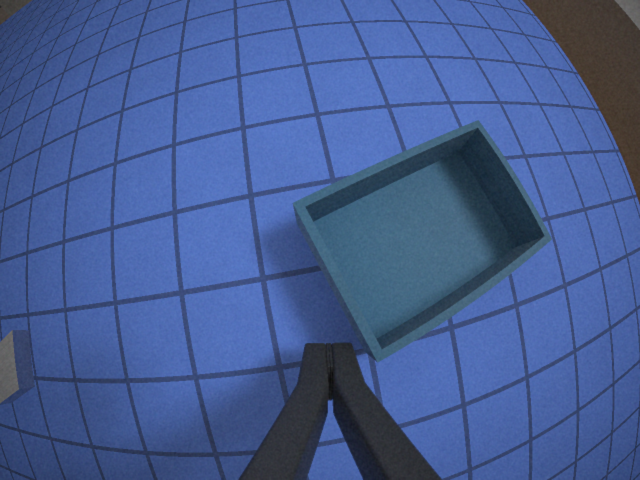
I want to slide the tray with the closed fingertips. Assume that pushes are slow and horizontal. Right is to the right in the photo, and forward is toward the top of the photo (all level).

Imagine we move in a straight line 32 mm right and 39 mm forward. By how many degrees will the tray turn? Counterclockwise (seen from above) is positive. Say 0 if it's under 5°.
0

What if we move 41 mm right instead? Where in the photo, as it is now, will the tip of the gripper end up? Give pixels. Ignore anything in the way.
(416, 356)
